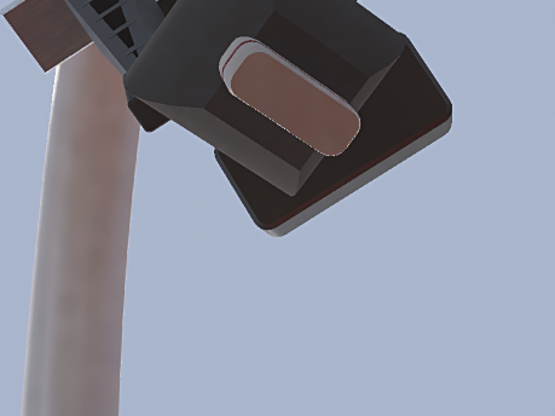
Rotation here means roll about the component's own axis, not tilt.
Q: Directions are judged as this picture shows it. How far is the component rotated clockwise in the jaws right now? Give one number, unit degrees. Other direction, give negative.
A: -22

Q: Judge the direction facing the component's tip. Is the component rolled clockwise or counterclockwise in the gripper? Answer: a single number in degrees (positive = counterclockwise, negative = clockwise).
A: 22

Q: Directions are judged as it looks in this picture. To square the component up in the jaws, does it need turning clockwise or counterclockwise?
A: clockwise

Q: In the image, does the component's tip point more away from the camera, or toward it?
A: toward
